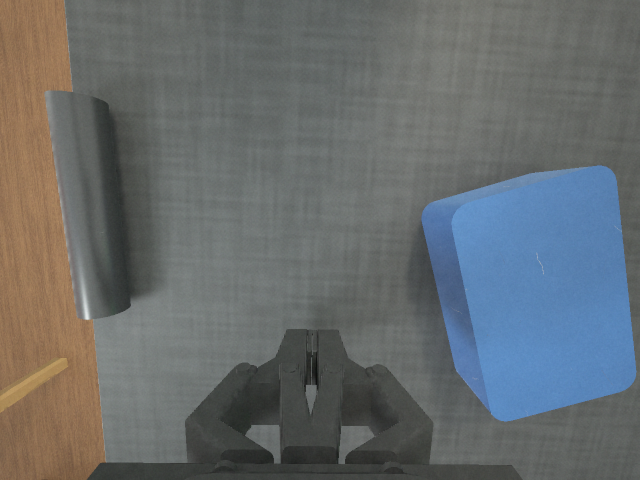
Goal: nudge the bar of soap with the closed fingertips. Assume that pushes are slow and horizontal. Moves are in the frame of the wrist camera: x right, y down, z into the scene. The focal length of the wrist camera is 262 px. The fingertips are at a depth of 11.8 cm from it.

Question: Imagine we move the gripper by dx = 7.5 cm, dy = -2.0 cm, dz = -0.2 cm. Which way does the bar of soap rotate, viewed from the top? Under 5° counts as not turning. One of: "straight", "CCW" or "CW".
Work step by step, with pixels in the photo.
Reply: The push goes from (312, 344) to (481, 300).
In the photo, it goes mostly right.
The center of mass is at (521, 291). Projected to the push's height, it's at (517, 289).
The push's line passes through the center of mass.
Pushing right, through the center of mass, slides it with almost no turn.
Answer: straight
